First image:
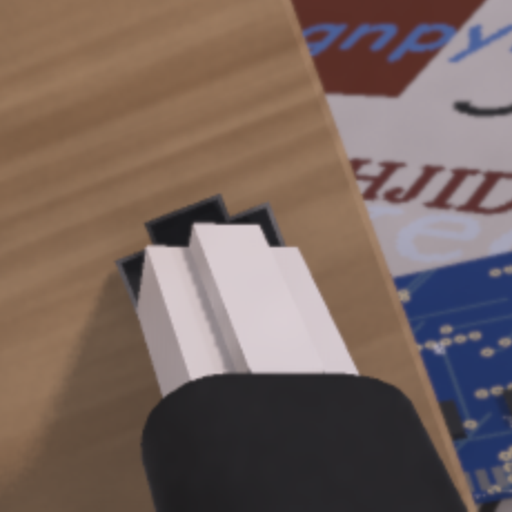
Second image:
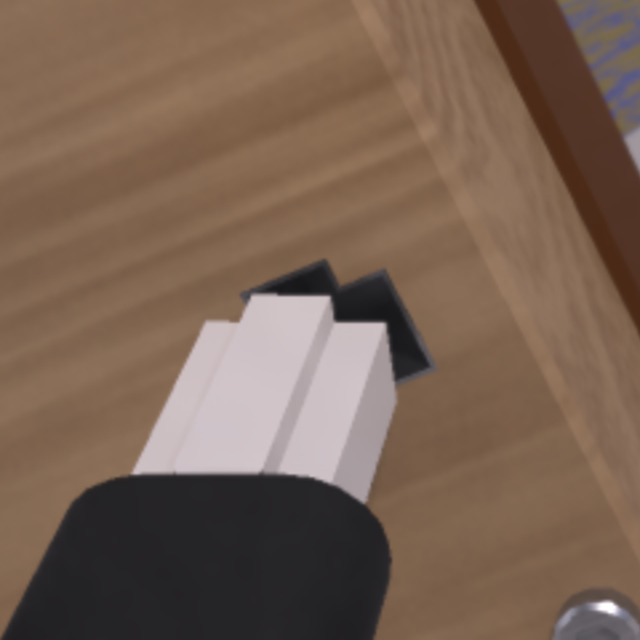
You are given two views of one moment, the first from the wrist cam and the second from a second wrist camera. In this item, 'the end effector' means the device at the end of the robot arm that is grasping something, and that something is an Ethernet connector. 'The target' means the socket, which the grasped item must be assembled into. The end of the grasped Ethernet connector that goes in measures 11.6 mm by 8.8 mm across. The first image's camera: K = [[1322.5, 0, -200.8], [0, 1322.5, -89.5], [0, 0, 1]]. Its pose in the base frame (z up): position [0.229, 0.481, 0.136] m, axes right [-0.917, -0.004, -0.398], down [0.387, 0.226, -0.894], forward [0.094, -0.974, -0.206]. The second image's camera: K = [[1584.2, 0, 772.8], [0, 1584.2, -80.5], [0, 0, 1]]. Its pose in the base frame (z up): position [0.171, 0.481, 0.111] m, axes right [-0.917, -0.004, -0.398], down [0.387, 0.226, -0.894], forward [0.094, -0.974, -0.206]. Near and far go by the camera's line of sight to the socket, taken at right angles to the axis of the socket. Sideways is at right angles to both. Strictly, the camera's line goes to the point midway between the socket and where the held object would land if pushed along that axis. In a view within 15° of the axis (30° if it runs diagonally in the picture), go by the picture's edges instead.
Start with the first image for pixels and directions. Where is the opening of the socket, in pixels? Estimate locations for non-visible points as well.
(208, 273)
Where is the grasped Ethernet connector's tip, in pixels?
(215, 277)
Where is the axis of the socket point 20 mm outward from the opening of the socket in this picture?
(297, 422)
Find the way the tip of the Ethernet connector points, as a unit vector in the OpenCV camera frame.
[0.01, -0.45, 0.89]
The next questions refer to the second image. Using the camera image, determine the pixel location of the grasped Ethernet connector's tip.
(303, 359)
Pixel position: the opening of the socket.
(325, 354)
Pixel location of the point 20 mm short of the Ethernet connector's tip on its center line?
(202, 616)
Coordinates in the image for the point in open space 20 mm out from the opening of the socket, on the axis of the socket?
(223, 532)
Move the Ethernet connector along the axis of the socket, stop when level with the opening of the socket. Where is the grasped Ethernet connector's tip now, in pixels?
(317, 336)
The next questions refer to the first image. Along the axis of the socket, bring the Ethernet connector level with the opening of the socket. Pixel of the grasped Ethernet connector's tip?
(203, 258)
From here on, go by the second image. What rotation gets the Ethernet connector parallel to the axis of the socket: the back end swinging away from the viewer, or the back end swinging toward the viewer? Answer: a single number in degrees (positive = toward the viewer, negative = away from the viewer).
12
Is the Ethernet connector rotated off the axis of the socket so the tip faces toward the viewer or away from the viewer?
toward
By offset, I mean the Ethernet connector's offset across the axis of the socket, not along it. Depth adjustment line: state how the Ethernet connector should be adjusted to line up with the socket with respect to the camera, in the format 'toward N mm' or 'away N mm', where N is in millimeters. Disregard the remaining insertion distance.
away 0.9 mm
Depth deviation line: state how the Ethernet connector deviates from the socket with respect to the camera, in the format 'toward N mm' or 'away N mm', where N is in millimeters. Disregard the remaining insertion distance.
toward 0.9 mm
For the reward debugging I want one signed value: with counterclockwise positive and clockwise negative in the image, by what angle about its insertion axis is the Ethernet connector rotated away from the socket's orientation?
-23°
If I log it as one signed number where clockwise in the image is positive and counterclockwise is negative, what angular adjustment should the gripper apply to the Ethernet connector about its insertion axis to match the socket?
-23°
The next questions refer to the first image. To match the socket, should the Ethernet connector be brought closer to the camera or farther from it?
Farther
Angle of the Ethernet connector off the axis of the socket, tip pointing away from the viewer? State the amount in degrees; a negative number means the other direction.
-11
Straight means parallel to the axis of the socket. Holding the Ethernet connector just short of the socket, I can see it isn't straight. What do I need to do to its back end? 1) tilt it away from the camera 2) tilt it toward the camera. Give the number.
2
